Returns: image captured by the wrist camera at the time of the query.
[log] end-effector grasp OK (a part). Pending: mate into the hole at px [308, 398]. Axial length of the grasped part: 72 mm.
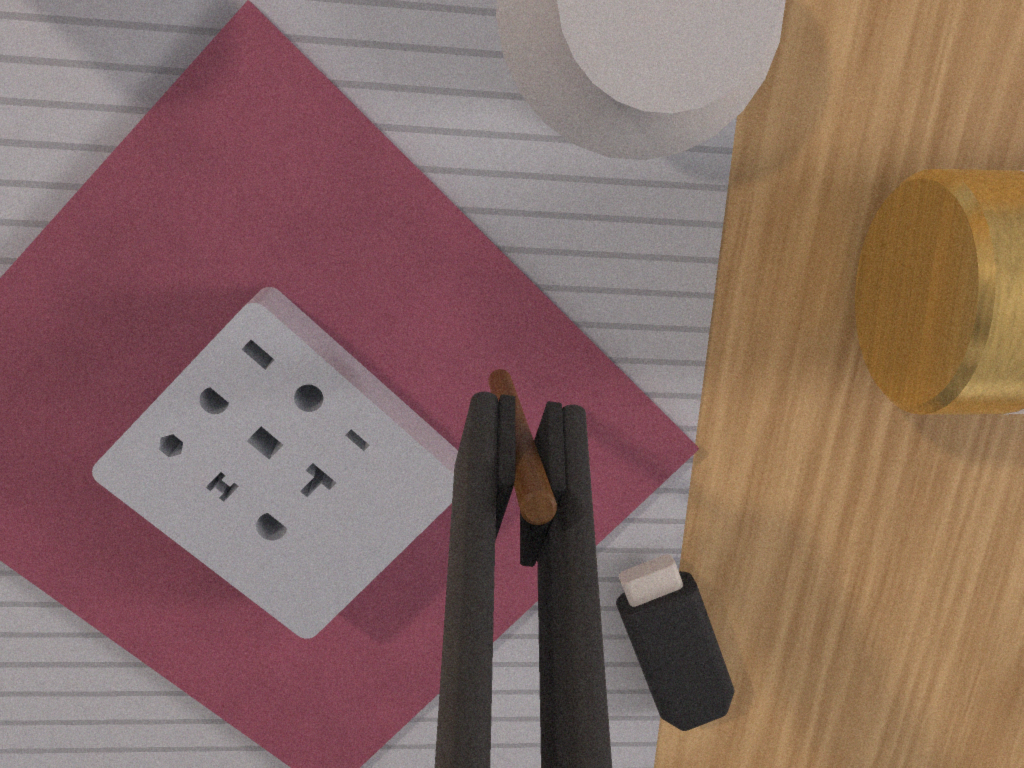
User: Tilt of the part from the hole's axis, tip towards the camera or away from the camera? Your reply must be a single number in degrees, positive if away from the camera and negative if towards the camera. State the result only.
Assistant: 2.2
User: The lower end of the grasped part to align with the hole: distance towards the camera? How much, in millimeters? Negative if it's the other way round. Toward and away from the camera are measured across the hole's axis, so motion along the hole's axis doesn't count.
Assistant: -8.9
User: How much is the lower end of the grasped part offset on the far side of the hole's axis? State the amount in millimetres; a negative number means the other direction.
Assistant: -8.9
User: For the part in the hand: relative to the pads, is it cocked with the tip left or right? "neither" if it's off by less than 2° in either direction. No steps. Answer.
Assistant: neither
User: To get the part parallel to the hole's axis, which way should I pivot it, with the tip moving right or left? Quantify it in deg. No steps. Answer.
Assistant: left, 0.8°
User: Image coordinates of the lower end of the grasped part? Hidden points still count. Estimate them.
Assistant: (499, 379)
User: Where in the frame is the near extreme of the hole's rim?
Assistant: (309, 384)
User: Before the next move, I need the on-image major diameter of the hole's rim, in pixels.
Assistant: 29 px
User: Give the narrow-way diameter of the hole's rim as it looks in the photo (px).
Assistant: 27 px
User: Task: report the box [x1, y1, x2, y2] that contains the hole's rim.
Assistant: [294, 384, 323, 411]
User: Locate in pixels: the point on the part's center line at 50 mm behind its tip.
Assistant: (522, 456)
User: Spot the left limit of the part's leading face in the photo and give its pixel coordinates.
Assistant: (490, 379)
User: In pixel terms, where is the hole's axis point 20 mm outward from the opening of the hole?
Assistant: (295, 429)
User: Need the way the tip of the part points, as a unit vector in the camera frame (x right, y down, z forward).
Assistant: [-0.09, -0.24, 0.97]
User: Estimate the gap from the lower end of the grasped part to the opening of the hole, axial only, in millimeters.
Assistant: 5.5 mm
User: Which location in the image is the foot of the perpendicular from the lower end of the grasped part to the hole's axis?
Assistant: (305, 406)
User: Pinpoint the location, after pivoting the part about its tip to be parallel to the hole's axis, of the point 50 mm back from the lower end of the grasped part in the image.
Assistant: (526, 467)
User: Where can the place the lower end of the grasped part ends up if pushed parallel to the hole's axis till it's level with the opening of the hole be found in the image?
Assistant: (497, 372)
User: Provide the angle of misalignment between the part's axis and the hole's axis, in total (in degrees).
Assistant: 2.3°
